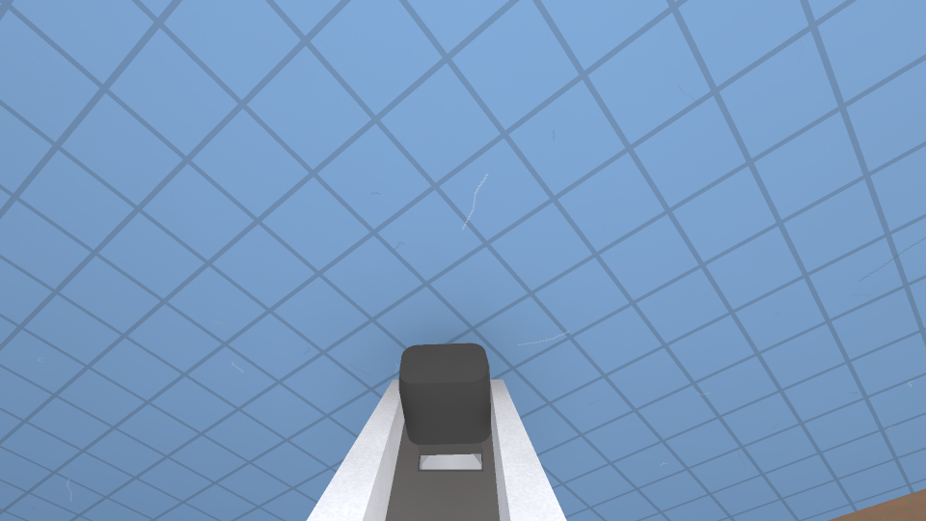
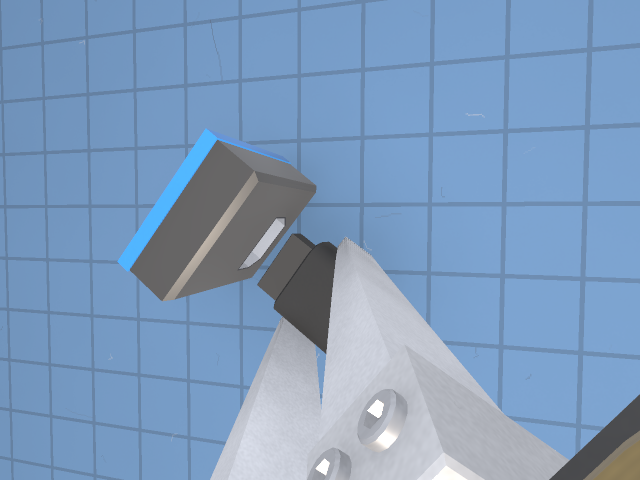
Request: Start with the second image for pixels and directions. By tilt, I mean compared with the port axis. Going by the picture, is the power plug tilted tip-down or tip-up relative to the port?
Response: tip-down

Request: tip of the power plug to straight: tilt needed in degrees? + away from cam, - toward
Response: -4°

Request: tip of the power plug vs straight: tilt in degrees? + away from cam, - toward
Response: +4°
